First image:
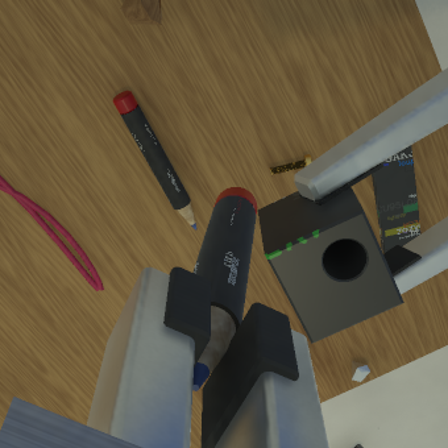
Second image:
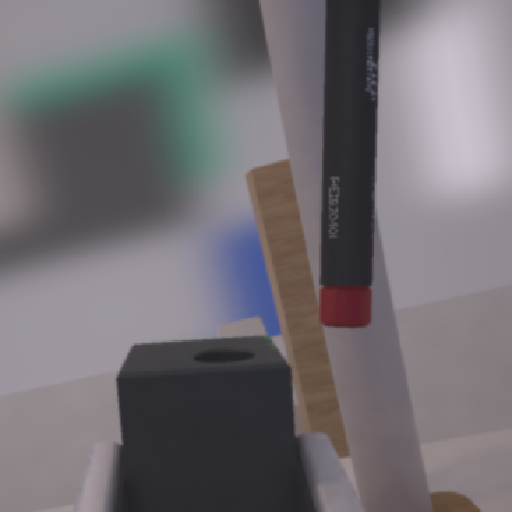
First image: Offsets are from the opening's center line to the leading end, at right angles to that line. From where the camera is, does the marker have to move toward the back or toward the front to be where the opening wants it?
back
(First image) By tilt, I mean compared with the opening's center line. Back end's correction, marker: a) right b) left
a
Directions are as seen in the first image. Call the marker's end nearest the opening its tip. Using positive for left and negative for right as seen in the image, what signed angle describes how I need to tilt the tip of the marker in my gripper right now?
4°
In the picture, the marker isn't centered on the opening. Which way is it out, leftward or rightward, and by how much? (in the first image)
Leftward, 25.3 mm
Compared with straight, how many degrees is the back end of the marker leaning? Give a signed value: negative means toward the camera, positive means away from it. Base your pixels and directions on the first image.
-4°
